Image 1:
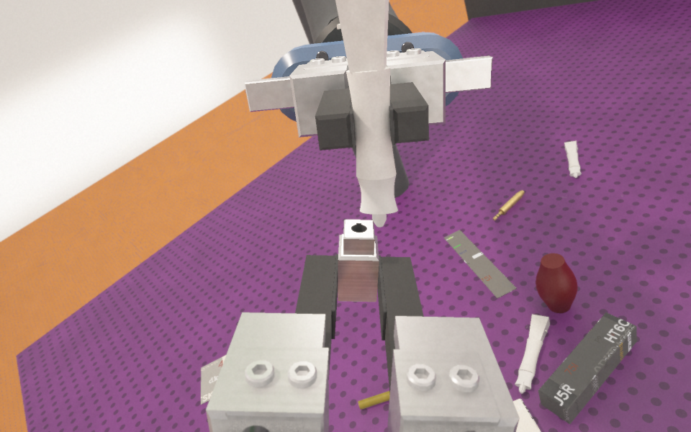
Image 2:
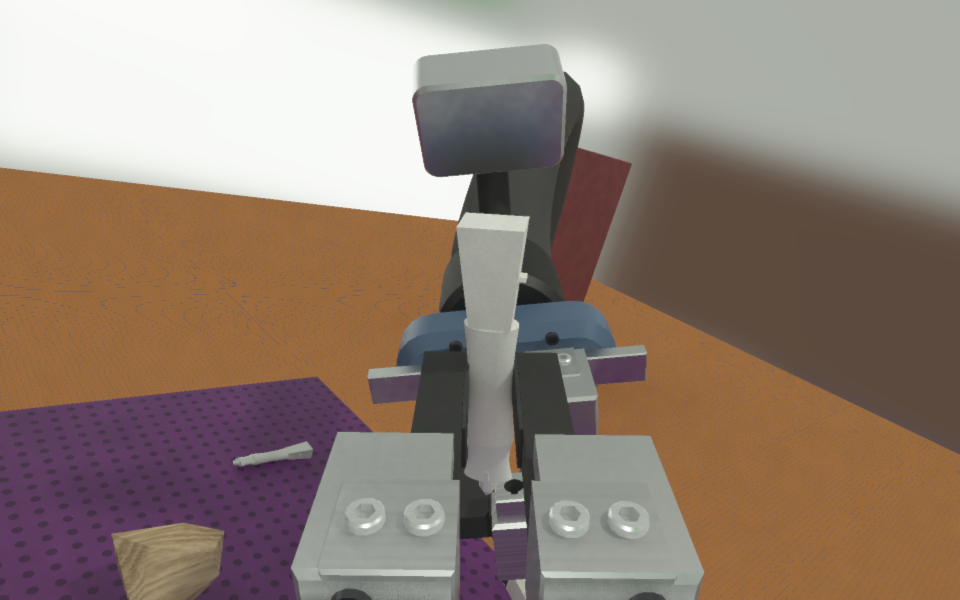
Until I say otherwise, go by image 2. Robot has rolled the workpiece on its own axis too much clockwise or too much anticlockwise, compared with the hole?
clockwise
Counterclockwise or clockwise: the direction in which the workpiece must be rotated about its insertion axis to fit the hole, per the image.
counterclockwise
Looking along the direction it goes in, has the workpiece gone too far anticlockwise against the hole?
No
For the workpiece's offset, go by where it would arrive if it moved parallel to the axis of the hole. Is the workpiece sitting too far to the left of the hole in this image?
Yes
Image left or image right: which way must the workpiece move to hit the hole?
Image right
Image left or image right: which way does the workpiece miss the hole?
Image left
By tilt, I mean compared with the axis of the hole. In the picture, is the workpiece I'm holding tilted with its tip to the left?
Yes
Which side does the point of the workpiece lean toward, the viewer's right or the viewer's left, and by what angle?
The viewer's left, 6°
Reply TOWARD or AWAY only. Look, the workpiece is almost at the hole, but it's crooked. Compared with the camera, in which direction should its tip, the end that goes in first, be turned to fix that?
TOWARD
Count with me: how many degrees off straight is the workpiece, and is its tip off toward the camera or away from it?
4 degrees, away from the camera.
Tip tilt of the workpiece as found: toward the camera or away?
As found, the tip is tilted 4° away from the camera.
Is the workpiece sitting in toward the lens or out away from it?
in
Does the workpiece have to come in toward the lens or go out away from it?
out
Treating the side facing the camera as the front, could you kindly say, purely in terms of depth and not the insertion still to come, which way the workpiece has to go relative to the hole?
Toward the back
